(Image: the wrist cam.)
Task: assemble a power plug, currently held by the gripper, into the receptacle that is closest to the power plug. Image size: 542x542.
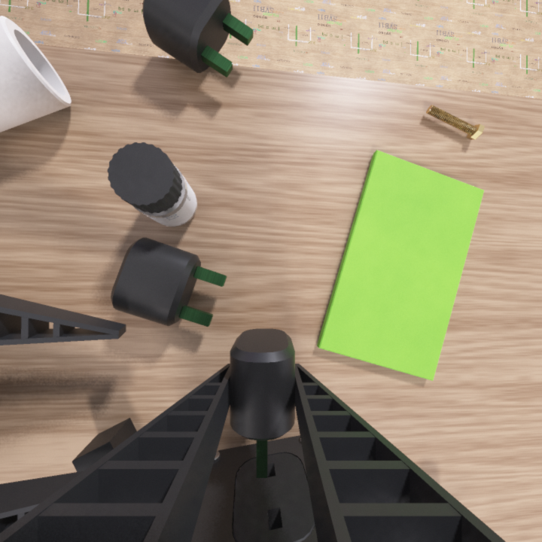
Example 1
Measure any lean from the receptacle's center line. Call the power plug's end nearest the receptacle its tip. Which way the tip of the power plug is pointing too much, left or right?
It points too much to the left.

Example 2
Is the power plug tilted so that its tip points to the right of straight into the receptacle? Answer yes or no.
no

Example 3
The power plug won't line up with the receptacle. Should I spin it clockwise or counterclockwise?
Spin it 6° counterclockwise.

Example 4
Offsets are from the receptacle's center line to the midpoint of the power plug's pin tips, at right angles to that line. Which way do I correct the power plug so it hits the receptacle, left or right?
right

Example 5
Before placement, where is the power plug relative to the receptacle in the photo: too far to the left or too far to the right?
It's too far to the left.

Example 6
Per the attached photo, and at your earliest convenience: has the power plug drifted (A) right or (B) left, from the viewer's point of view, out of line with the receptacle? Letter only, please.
B

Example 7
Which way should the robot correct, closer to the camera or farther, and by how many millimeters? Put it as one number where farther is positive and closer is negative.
+1.3 mm
